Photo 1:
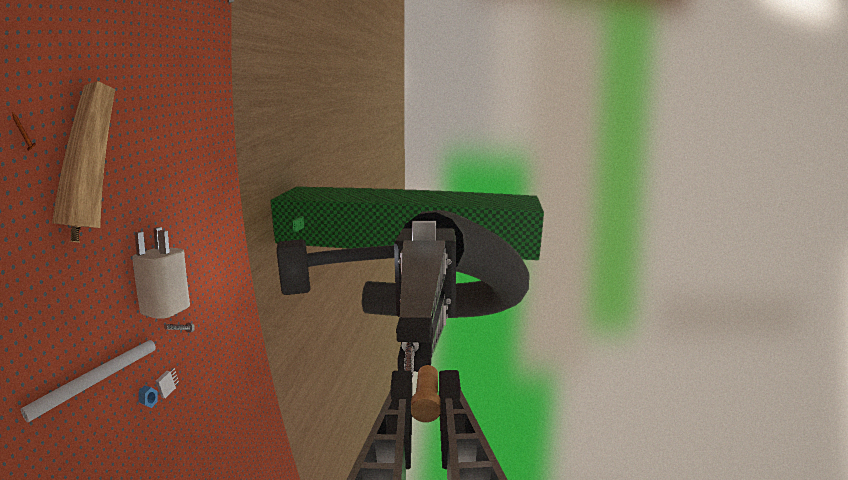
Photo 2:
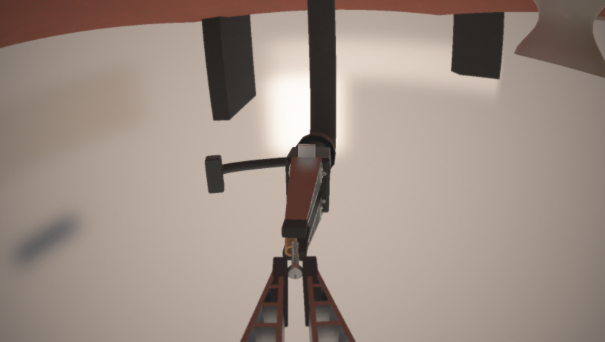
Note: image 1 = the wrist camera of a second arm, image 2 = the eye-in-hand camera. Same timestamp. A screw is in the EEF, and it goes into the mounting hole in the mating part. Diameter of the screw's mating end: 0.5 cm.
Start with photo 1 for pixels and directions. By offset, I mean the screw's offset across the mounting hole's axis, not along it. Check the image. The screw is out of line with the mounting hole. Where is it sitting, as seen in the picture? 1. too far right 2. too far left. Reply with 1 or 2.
2

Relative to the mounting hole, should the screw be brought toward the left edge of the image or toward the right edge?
It should be brought toward the right edge.

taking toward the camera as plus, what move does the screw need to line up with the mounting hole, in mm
+4.3 mm

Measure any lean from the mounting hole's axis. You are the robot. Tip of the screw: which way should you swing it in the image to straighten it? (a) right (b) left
b

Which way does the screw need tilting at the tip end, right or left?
Left
